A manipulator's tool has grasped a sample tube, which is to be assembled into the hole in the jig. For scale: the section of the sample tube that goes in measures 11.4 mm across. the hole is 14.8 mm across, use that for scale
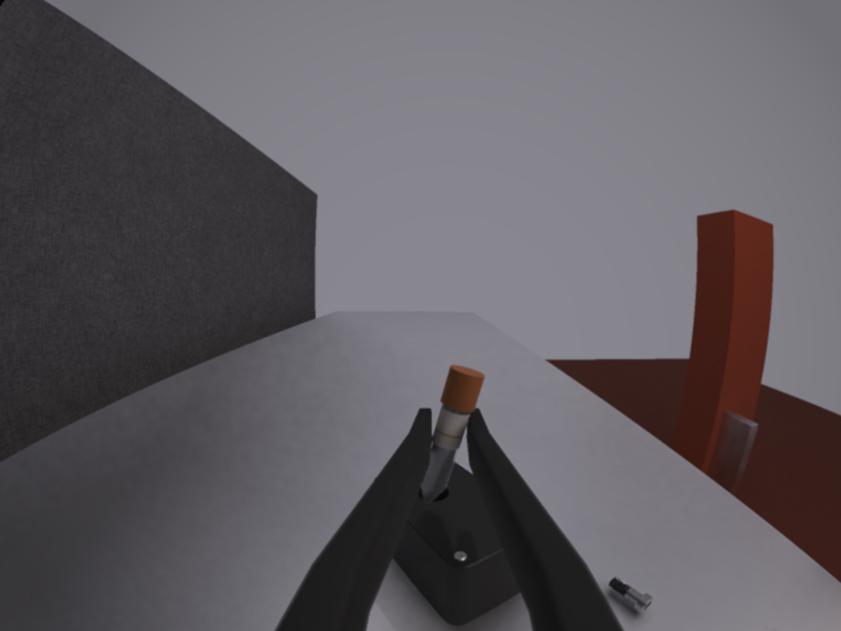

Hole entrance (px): [433, 492]
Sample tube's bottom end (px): [427, 501]
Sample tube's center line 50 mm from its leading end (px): [460, 395]
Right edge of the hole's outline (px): [449, 492]
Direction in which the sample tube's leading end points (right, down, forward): [-0.27, 0.95, 0.13]
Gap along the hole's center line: 3.7 mm
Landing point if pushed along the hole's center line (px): [427, 508]
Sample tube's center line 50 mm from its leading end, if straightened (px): [426, 392]
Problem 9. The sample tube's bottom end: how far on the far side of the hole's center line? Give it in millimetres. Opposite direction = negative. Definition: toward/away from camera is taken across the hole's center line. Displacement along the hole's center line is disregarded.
-12.7
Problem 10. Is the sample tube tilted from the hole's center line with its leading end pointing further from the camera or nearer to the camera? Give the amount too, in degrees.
Nearer, 2°
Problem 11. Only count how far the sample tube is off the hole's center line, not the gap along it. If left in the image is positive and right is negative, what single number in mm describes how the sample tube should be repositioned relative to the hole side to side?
-2.7 mm
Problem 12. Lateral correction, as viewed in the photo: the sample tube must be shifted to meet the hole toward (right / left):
Right
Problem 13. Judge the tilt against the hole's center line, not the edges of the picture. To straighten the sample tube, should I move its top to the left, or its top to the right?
Top to the left
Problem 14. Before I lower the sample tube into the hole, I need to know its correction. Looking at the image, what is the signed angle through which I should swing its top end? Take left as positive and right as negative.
15°
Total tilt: 15°
